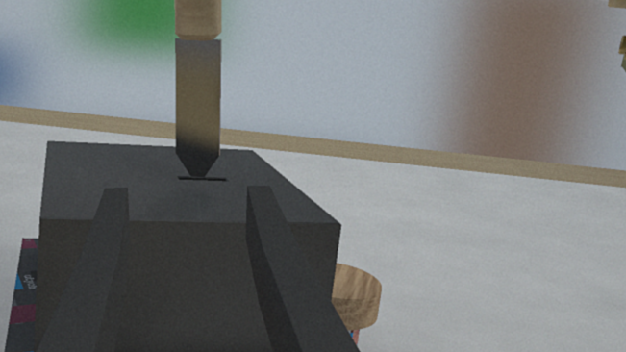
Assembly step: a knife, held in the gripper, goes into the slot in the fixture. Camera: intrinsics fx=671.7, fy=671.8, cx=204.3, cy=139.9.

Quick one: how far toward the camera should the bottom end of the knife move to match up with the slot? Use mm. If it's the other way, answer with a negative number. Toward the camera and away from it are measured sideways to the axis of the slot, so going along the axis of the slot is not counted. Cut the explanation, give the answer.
-11.8
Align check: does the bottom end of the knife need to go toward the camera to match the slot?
No
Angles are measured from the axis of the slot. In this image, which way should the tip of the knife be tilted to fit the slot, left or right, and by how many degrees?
Left, 4.7 degrees
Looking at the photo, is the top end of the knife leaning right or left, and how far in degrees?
Left, 4.7°
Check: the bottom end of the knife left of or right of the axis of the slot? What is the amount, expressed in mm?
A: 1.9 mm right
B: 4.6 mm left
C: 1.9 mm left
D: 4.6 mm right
C
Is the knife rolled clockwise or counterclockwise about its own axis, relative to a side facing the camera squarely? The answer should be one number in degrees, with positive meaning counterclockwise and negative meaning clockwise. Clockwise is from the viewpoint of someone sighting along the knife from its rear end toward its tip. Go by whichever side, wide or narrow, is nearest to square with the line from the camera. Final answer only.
-13.6
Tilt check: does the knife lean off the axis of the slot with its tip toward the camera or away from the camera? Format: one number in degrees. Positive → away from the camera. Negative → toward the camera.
3.3
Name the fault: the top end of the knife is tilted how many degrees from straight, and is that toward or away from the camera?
3.3 degrees toward the camera
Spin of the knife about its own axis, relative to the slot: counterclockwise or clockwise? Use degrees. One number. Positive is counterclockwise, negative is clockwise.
-24.7
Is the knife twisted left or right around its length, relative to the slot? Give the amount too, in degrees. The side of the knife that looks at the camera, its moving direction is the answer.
24.7° left
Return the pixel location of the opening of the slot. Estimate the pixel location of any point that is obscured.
[202, 178]
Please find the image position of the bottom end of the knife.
[197, 176]
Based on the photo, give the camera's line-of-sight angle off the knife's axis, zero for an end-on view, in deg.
72.3
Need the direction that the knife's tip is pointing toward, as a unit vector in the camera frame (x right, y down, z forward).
[-0.01, 0.97, 0.25]
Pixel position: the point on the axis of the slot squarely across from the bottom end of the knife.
[203, 168]
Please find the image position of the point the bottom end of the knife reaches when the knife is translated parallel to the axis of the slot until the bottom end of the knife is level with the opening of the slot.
[196, 186]
